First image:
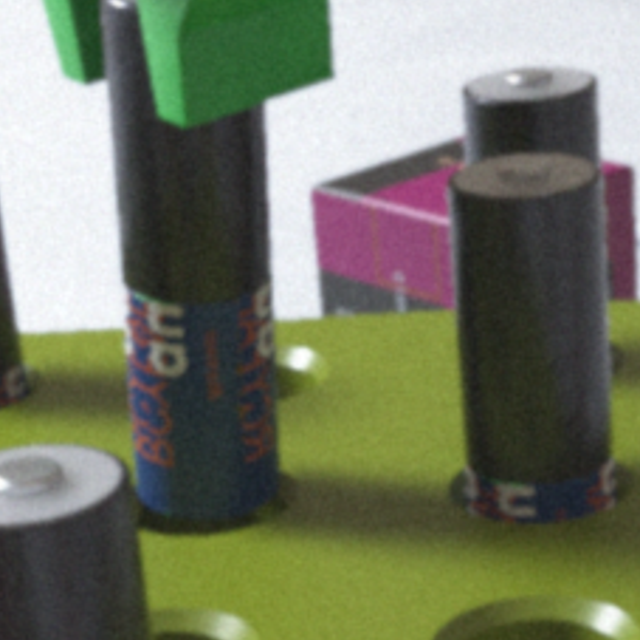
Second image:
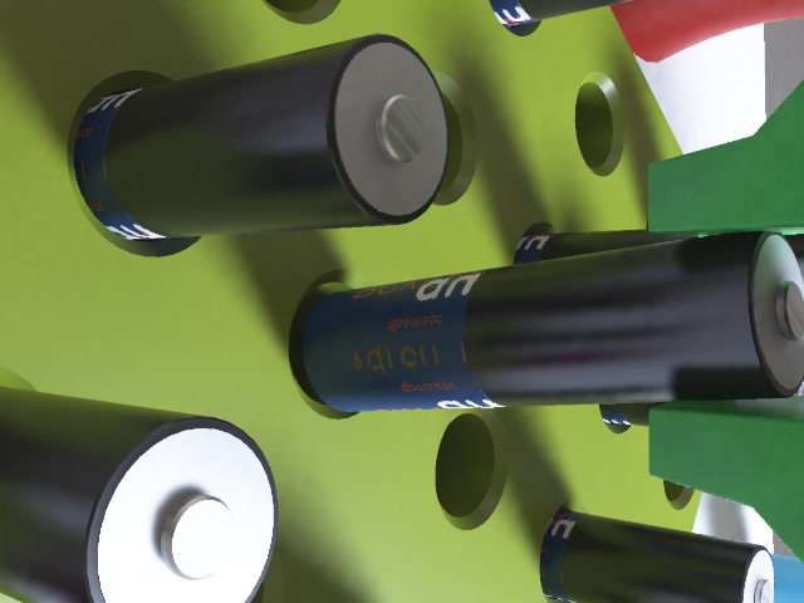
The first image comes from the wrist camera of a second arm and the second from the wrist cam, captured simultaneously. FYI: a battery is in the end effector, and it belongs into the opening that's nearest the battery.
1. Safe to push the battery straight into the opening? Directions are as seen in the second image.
No. Swing the battery's rear end 6 deg toward the bottom of the picture, pivoting on its tip. Move the battery 1.1 mm toward the top of the picture and 0.6 mm away from the viewer. Then slide it straight in.
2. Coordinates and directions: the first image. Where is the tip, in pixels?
(209, 485)
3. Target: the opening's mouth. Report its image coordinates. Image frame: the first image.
(208, 497)
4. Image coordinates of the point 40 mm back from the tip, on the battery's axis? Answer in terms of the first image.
(192, 189)
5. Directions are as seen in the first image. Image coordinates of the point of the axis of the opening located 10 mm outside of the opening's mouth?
(200, 424)
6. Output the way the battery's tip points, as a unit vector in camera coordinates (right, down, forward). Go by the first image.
[0.03, 0.87, 0.50]
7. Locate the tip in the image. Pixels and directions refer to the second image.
(345, 351)
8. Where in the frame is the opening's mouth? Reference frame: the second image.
(343, 344)
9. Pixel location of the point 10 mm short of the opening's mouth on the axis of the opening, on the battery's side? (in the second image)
(393, 346)
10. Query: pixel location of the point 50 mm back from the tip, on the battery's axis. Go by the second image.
(652, 323)
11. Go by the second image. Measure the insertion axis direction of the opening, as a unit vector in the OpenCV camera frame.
[-0.77, -0.01, 0.64]
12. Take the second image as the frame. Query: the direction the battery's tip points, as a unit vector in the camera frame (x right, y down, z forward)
[-0.76, 0.10, 0.65]
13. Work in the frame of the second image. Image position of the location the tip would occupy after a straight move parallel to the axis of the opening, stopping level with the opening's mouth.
(340, 350)
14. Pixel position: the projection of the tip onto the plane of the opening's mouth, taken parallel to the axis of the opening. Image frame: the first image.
(209, 493)
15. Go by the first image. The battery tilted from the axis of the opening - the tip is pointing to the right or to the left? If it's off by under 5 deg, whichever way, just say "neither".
neither
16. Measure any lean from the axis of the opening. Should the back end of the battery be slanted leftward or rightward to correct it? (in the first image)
It should be slanted leftward.
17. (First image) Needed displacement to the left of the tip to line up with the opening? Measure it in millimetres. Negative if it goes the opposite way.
0.2
